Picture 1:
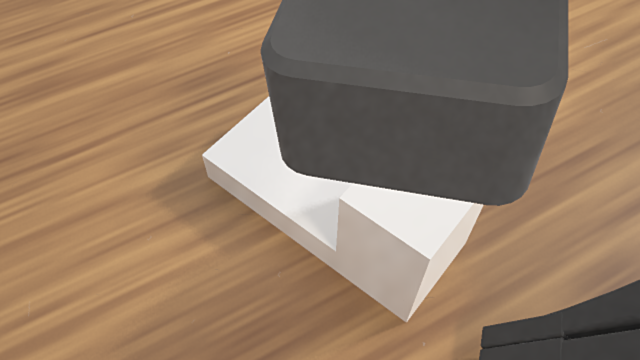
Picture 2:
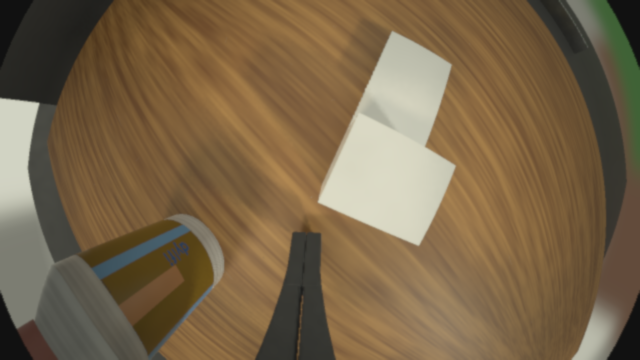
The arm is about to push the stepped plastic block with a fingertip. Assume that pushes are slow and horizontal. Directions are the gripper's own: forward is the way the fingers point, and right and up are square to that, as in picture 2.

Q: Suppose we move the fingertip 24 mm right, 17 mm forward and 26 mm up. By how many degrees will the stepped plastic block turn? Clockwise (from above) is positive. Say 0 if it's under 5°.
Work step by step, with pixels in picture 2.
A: The push goes from [307, 239] to [355, 181].
In picture 2, it goes mostly up.
The center of mass is at [388, 141]. Projected to the push's height, it's at [383, 142].
The push's line passes through the center of mass.
Pushing up, through the center of mass, slides it with almost no turn.
Answer: 0

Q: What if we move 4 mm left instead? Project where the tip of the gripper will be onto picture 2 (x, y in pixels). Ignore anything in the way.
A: [300, 239]

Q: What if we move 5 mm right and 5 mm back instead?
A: [315, 247]

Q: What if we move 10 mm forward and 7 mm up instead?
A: [308, 217]

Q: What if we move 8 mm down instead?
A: [308, 247]

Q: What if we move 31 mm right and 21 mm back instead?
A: [370, 274]
